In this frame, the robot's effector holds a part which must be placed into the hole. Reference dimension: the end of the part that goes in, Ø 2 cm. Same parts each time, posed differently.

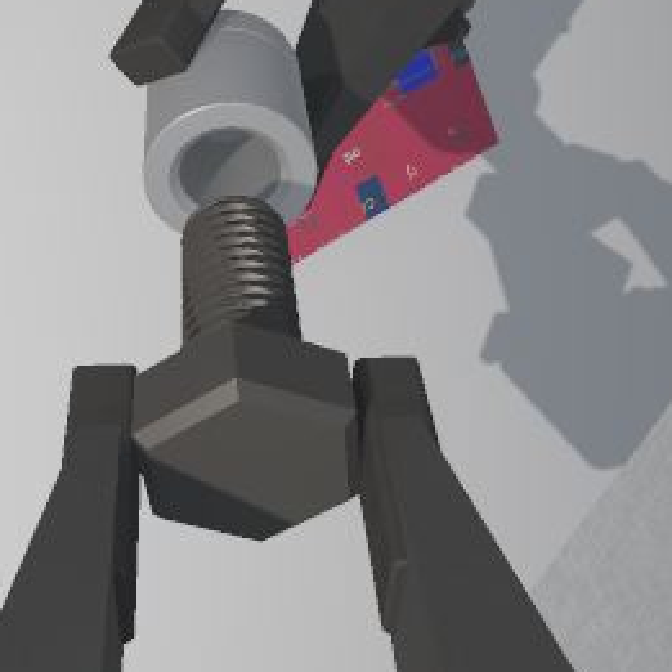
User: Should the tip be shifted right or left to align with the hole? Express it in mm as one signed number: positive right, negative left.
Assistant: 0.0

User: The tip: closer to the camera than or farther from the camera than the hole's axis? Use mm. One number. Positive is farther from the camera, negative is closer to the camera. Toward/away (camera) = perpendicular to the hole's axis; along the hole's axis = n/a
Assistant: 0.0

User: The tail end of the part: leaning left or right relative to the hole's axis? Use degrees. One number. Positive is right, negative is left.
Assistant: 0
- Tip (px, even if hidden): (234, 235)
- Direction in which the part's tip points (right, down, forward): [-0.03, -0.60, 0.80]

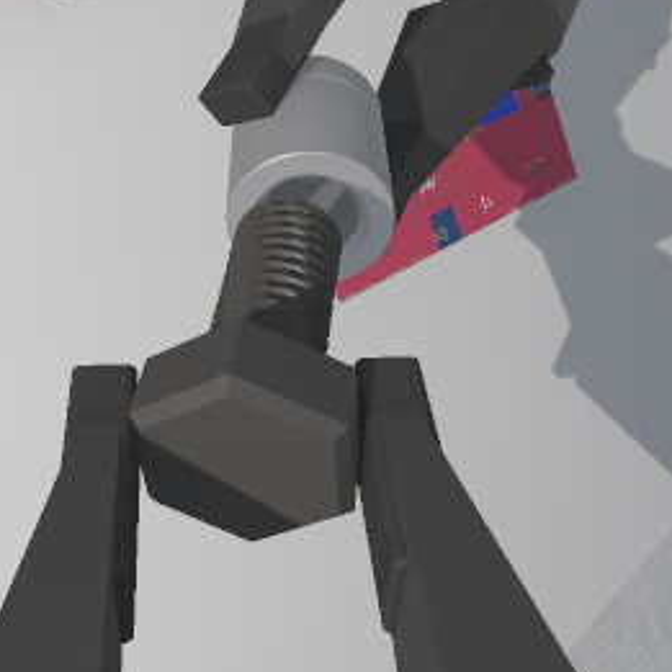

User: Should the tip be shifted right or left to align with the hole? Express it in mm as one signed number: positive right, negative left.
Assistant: 4.1

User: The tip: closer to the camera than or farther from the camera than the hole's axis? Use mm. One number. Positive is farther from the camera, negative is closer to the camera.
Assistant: -11.3

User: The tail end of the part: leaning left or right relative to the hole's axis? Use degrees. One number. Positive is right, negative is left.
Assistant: -7
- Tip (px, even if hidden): (289, 238)
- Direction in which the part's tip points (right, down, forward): [0.18, -0.59, 0.79]

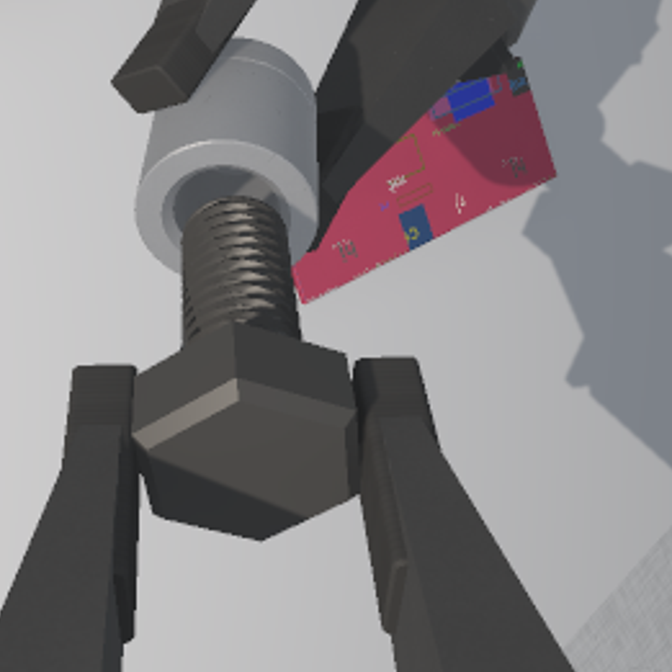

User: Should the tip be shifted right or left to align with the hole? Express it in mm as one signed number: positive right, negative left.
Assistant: -1.9

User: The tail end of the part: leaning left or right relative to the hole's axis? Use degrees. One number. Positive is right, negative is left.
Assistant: 5
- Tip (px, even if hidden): (234, 235)
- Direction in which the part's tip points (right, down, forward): [-0.03, -0.60, 0.80]

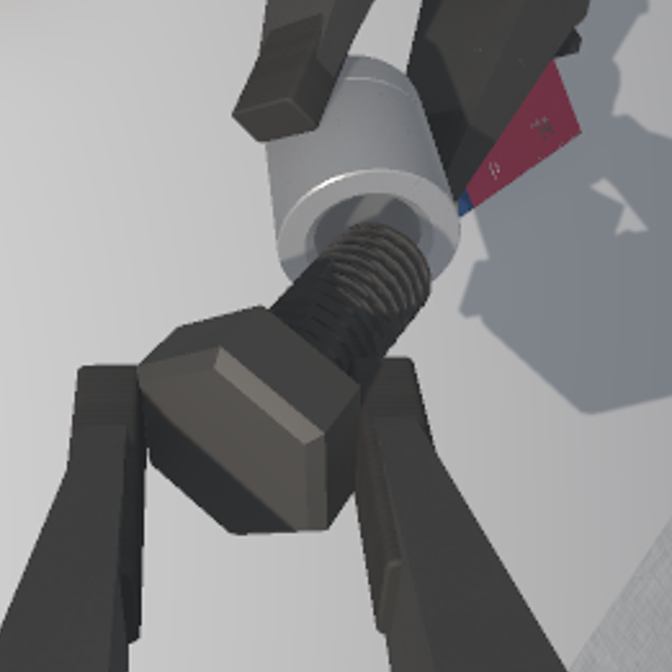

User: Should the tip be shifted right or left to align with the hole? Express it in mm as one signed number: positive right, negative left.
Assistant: -1.4

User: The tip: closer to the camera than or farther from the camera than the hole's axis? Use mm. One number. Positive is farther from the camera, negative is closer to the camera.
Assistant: -1.5

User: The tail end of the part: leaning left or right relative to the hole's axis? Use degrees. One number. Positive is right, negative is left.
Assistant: -31
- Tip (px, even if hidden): (382, 268)
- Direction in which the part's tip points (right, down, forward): [0.53, -0.45, 0.72]

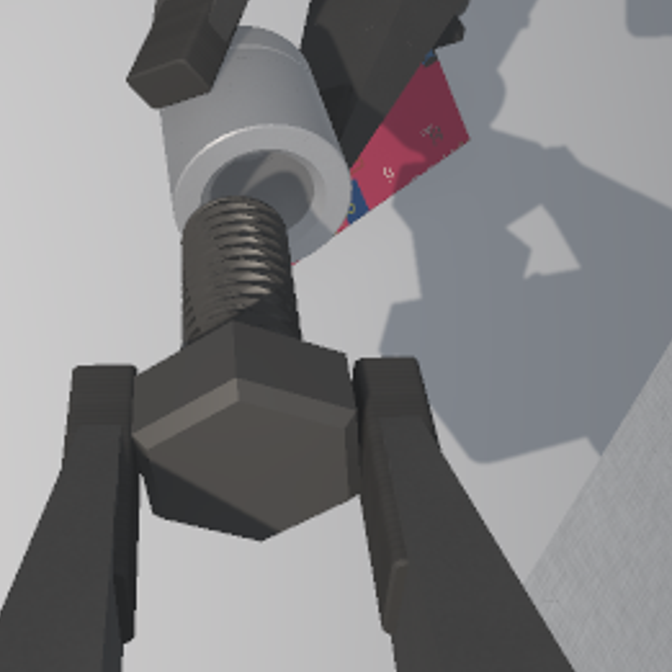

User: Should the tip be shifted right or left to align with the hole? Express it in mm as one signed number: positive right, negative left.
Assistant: 6.7

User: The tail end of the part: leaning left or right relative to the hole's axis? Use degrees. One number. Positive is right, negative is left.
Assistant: -5
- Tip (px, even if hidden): (234, 235)
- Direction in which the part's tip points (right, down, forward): [-0.03, -0.60, 0.80]

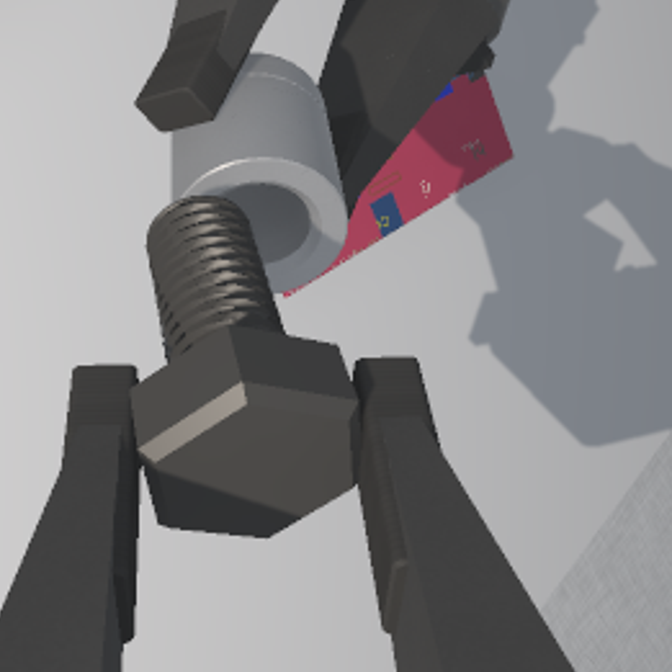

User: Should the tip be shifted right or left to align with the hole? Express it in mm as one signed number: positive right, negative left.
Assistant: 11.6

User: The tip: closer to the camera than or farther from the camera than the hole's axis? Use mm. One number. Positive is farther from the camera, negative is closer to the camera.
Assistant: -7.5

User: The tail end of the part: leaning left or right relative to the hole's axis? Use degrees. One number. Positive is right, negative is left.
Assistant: 8
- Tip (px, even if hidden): (198, 235)
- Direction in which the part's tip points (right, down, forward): [-0.17, -0.61, 0.77]

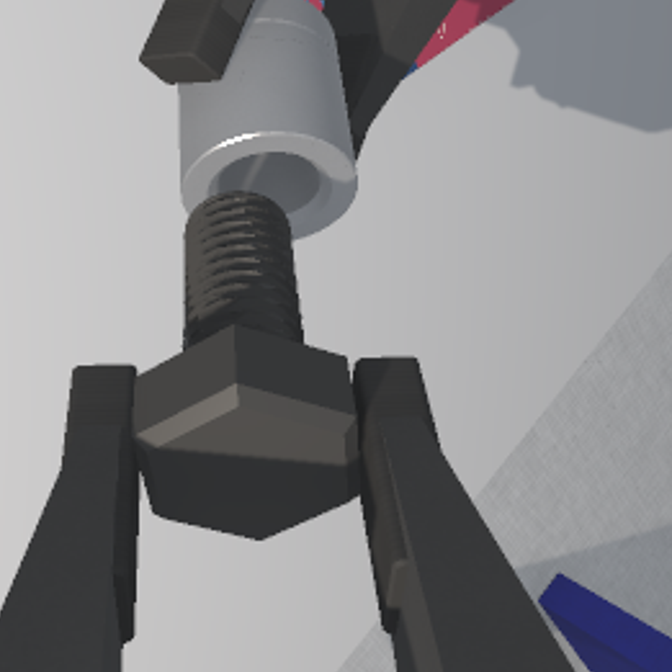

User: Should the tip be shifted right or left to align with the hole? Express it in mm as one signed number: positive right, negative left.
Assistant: 6.6

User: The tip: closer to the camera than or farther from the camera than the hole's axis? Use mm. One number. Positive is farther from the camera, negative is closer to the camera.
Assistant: -6.0

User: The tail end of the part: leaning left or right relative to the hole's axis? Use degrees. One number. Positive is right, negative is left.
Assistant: 0
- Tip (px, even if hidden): (237, 230)
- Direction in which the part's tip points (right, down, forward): [-0.02, -0.63, 0.78]

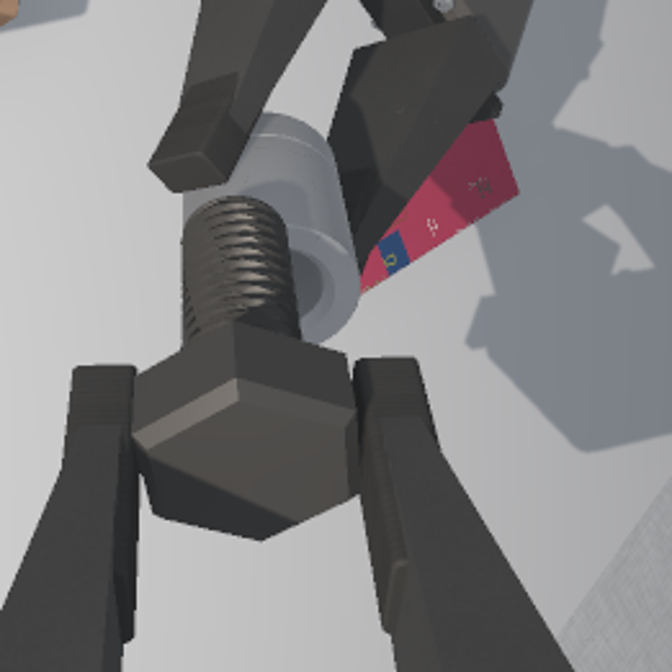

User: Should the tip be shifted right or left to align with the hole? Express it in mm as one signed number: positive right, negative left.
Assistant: 6.2

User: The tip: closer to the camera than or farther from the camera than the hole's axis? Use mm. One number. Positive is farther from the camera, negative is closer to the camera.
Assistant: -16.8

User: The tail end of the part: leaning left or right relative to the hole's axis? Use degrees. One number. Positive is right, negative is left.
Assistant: 0
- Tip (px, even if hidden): (234, 235)
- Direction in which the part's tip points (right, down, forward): [-0.03, -0.60, 0.80]
